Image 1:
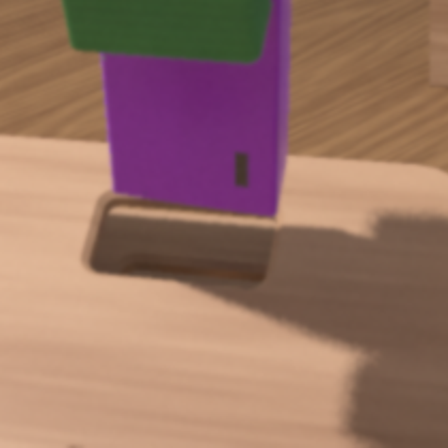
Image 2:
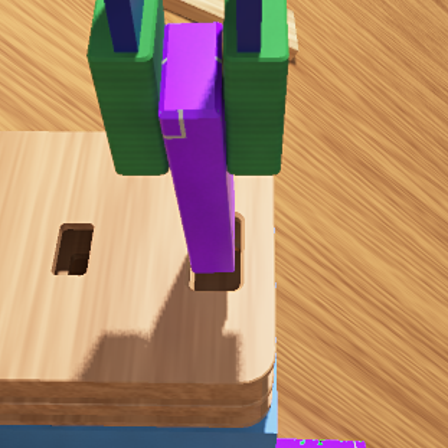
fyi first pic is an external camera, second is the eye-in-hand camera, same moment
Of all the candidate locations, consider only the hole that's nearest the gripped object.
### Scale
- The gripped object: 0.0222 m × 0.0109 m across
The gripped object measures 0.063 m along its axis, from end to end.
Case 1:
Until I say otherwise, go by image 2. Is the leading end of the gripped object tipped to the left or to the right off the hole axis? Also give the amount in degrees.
right, 2.1°
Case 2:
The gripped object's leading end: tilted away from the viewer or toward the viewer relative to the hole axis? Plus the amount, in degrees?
away, 6.8°
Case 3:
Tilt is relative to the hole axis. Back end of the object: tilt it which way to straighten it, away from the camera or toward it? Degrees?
Away from the camera, 6.8°
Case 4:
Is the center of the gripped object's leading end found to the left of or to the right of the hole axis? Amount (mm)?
0 mm
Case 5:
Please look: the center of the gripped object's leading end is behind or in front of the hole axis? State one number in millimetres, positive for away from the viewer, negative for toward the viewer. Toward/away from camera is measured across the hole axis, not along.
-4
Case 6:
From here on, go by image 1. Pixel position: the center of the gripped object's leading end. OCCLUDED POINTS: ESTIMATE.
(200, 178)
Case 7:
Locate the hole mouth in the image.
(181, 236)
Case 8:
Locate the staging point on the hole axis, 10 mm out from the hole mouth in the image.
(171, 190)
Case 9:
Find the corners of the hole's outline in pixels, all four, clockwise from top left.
(106, 191), (278, 205), (262, 285), (84, 268)
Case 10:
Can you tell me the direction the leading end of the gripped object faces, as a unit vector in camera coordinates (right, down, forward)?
[0.10, 0.71, 0.70]
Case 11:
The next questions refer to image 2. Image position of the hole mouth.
(215, 250)
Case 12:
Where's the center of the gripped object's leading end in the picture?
(214, 235)
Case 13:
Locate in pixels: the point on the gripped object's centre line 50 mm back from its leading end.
(197, 112)
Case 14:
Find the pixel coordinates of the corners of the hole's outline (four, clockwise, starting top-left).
(193, 213), (241, 214), (240, 289), (188, 288)
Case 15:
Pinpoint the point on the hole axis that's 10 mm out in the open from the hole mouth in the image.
(214, 229)
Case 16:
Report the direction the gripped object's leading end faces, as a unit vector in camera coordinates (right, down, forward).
[0.03, 0.45, 0.89]
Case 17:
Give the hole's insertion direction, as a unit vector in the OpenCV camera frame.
[0.00, 0.55, 0.83]
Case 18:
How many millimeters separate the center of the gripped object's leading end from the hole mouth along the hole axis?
13 mm
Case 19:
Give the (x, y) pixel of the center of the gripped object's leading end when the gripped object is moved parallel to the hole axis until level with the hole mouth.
(215, 263)
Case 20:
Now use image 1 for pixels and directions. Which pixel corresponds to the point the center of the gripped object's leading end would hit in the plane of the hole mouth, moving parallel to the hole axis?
(212, 238)
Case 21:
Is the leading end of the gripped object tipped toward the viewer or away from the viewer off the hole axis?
away
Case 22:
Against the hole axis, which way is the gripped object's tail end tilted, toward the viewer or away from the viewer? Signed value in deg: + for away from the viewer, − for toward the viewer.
-3.9
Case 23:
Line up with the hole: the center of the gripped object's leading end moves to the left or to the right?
left
